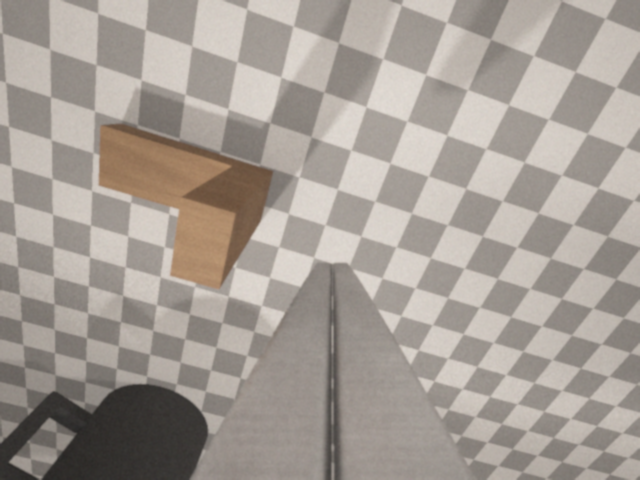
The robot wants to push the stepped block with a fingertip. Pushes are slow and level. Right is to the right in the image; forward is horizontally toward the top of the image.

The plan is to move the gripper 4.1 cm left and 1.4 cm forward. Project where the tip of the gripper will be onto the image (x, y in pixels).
(208, 230)

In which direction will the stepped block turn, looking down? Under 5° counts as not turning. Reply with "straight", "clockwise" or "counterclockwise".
straight

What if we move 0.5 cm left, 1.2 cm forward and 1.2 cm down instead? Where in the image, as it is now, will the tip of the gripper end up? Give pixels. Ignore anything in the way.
(317, 225)

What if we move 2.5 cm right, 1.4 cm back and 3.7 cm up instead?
(430, 390)

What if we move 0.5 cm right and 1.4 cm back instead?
(344, 303)

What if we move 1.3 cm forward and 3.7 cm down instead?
(332, 202)

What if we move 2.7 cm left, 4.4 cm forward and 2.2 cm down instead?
(258, 128)

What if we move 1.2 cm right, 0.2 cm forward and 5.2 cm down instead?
(356, 216)

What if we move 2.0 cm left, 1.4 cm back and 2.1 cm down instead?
(284, 274)
